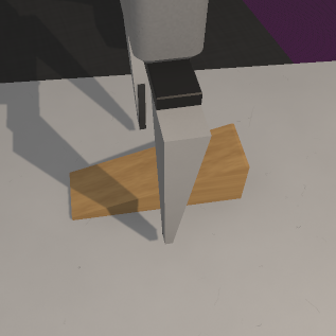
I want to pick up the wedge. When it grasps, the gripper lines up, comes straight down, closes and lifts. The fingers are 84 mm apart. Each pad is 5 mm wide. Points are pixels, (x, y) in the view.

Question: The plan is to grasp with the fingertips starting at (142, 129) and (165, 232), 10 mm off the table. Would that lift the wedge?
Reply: Yes
